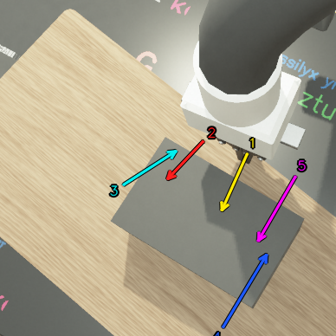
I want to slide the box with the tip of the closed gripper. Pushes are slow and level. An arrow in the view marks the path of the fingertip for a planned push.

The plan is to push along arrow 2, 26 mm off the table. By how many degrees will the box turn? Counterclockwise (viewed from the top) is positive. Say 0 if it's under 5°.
21
